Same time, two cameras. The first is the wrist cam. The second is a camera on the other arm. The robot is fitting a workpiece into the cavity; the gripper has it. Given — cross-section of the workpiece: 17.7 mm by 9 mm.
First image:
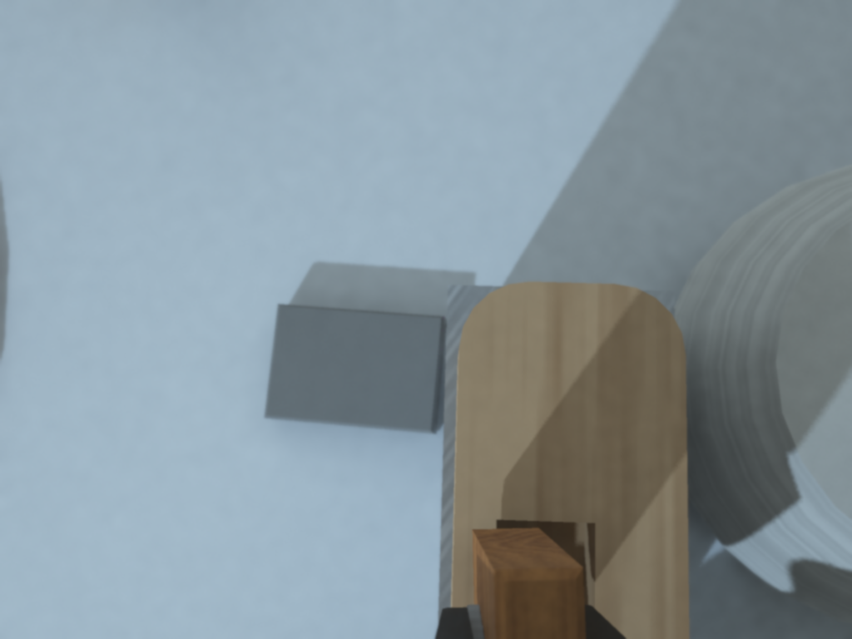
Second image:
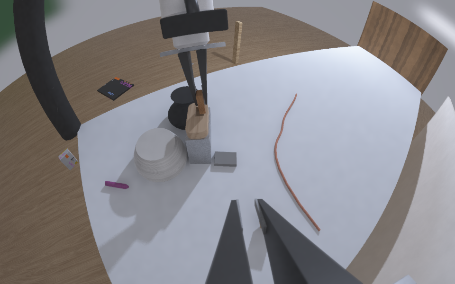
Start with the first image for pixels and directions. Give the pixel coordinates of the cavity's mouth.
(544, 604)
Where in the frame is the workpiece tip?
(506, 594)
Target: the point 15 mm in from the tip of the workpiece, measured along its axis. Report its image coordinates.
(519, 618)
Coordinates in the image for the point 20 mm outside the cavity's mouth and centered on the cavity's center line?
(563, 631)
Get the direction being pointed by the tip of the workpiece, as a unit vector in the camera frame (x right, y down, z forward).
[-0.01, 0.11, 0.99]
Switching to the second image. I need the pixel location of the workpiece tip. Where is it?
(202, 110)
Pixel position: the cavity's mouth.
(199, 111)
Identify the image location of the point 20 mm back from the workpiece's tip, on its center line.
(200, 100)
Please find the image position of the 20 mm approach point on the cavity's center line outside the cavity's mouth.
(197, 101)
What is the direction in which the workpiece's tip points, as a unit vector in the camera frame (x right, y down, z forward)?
[0.08, 0.66, 0.75]
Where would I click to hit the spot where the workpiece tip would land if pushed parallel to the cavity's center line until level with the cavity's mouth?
(202, 111)
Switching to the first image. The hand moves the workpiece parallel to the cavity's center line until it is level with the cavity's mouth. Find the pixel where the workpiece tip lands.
(505, 592)
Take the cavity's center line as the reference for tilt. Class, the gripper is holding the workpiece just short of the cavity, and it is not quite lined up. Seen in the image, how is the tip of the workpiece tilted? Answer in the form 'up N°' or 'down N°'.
up 3°
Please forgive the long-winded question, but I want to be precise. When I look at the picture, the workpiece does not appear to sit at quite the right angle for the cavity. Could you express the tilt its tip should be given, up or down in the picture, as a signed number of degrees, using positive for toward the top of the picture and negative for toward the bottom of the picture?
-3°
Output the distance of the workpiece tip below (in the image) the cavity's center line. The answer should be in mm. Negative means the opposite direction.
-1.6
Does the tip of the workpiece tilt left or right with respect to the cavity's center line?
left
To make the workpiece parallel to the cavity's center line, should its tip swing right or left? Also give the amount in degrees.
2° right
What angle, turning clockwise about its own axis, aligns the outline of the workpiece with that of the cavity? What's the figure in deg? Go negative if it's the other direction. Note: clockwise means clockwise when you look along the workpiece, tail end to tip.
+3
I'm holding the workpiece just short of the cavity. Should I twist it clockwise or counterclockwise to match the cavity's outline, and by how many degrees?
Clockwise, 3 degrees.
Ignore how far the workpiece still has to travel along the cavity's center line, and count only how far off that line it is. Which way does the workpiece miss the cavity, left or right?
left
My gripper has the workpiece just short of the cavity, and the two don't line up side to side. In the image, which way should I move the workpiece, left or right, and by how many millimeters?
Right, 5.3 mm
